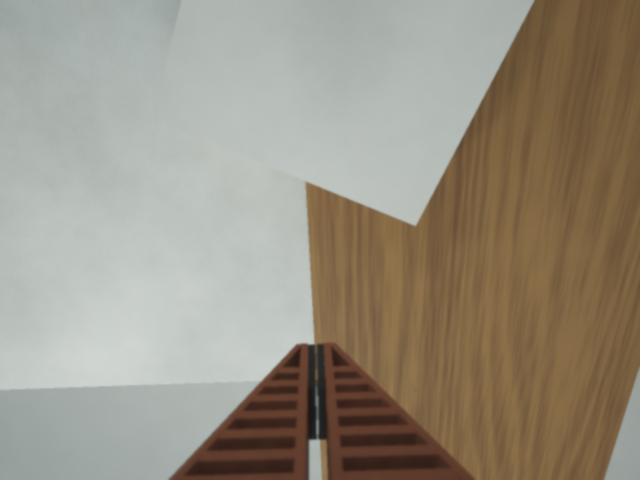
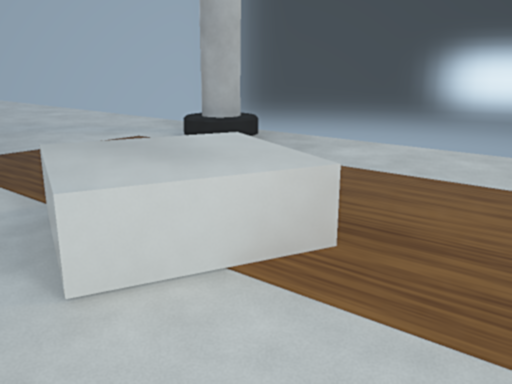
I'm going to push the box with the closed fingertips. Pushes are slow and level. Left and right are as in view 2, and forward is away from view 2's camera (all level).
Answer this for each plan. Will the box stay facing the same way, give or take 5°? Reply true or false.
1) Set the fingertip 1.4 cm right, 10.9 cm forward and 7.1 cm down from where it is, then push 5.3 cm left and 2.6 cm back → true
